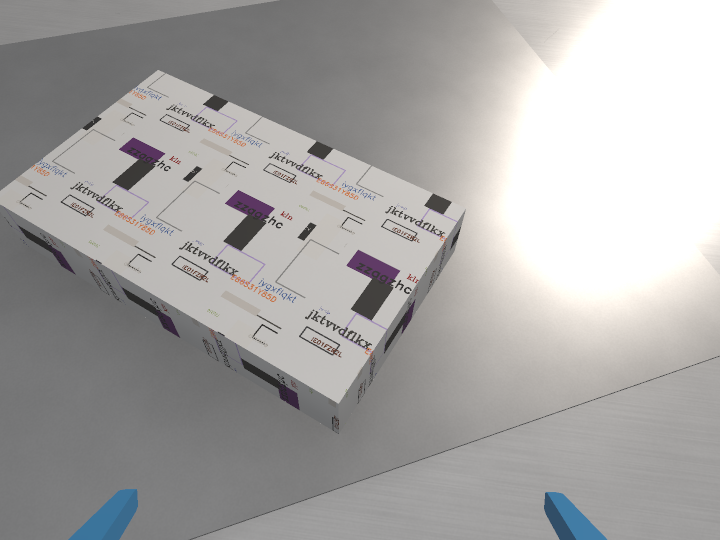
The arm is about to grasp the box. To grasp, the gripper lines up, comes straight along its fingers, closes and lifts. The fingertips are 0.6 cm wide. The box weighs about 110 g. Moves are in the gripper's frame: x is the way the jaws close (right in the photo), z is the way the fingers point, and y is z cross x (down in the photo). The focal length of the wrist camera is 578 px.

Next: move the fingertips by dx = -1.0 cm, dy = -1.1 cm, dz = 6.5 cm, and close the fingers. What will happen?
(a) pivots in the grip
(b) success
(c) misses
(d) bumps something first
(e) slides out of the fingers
e

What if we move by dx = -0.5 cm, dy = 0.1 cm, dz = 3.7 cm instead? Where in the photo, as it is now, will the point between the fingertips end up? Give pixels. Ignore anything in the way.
(329, 436)

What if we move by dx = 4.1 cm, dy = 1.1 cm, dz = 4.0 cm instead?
(468, 461)

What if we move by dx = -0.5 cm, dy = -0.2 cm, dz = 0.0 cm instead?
(323, 492)

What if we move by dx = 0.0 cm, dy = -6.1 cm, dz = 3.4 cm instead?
(346, 242)

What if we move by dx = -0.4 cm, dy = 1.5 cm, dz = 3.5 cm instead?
(329, 479)
